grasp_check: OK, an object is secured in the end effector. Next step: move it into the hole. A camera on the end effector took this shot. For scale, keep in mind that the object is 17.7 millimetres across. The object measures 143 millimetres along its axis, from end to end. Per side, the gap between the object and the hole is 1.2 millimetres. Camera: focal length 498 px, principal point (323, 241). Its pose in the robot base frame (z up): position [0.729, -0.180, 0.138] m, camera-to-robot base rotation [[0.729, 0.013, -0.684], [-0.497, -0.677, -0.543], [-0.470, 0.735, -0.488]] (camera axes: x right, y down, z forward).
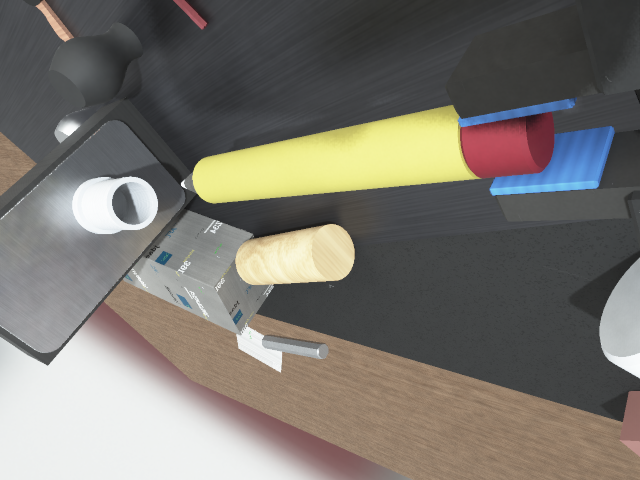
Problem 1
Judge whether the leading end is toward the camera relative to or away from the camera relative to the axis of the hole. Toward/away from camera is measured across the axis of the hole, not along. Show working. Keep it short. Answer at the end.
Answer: Leading end at (182, 184), hole at (133, 203)
Gap along the axis ≈ 43.4 mm
Pushed straight in, it lands at (133, 190)
Its miss has a component of 2.0 px away from the camera
Scale that way ≈ 2.04 px/mm
Offset = 2.0 / 2.04 = 1.0 mm
So: Away

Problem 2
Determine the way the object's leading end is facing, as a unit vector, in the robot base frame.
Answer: [-1.00, -0.02, 0.00]

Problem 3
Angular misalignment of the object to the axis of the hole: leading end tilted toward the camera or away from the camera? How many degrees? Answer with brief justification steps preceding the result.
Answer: If it were straight, the object would be seen about 31° from end-on
It's seen about 31° from end-on
Its tail end leans 31 - 31 = 0°
So: 0°

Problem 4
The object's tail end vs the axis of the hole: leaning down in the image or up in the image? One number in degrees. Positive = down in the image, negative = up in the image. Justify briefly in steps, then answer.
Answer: Leading end at (182, 184)
50 mm back along its center line: (259, 172)
If it were straight, that would be at (261, 175)
The difference has a component of 2.3 px up in the image
At about 2.97 px/mm, that's 2.3 / 2.97 = 0.8 mm
Its tail end leans asin(0.8 / 50) = 1° that way, so its leading end points down in the image
So: -1

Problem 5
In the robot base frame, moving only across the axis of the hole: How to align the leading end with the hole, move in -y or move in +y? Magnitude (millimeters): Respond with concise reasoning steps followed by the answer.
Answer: Move down in the image ≈ 6.0 mm, along [0.00, -0.79, 0.62]
Move away from the camera ≈ -1.0 mm, along [0.00, -0.62, -0.79]
y: 6.0 × -0.79 + -1.0 × -0.62 = -4.1 mm
So: 4.1 mm -y

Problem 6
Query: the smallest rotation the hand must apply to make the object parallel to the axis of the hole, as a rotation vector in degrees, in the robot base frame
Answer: [0, 0, -1]

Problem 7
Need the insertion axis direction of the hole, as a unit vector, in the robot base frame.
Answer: [-1.00, 0.00, 0.00]

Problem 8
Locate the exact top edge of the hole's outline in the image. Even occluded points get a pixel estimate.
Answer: (129, 182)

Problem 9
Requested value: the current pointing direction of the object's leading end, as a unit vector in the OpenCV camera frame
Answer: [-0.72, 0.00, 0.70]
